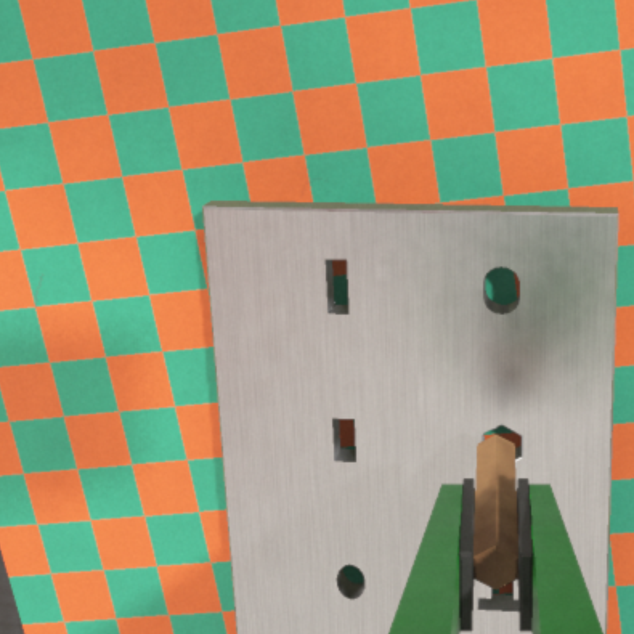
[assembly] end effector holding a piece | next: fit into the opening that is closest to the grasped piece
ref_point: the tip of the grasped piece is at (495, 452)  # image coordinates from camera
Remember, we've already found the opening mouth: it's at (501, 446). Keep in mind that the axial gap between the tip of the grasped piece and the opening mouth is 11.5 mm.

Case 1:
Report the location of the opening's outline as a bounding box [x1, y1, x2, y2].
[481, 426, 521, 465]
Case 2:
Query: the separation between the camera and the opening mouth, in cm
16.9 cm
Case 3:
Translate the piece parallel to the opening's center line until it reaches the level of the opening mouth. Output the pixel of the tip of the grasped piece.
(501, 418)
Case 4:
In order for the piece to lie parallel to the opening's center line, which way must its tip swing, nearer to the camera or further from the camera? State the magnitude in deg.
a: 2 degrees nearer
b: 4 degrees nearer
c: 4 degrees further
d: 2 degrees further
d
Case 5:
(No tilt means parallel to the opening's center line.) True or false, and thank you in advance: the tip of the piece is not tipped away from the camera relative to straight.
True
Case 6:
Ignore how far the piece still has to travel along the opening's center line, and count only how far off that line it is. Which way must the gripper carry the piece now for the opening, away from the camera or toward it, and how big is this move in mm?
Away from the camera, 5.2 mm.
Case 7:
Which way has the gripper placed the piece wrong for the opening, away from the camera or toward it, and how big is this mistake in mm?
Toward the camera, 5.2 mm.
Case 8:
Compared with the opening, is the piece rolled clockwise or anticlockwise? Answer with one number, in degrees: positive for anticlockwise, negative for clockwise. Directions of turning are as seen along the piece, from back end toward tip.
0
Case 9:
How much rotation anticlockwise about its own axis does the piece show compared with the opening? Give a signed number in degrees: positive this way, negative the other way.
0
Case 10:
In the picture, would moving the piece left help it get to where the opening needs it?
No
